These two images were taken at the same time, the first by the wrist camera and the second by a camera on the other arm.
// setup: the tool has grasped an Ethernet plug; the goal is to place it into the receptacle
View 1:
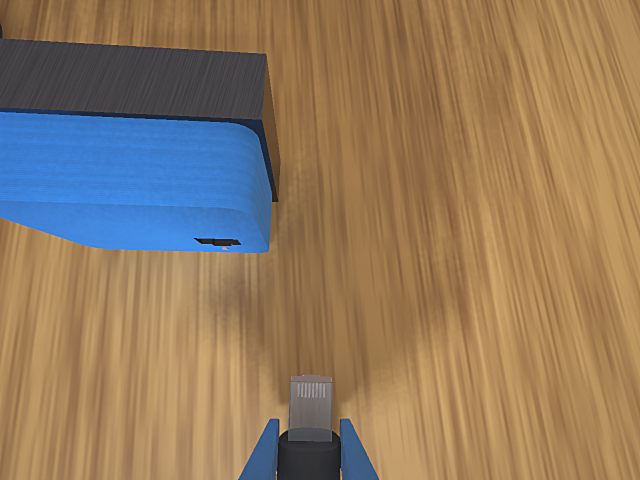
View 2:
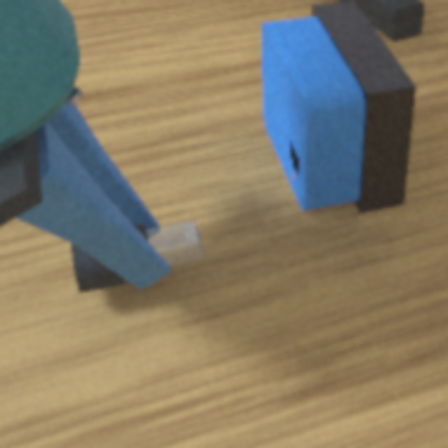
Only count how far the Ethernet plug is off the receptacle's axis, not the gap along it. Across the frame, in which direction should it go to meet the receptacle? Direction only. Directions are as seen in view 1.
left
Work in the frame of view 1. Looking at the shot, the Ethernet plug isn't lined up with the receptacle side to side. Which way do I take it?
Left
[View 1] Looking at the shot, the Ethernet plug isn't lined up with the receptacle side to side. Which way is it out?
Right
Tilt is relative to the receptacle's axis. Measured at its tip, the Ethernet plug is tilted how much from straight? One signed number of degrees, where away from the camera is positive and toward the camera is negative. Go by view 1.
-2°
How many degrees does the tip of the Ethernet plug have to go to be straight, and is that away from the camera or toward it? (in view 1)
2°, away from the camera
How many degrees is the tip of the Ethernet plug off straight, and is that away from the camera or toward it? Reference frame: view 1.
2°, toward the camera
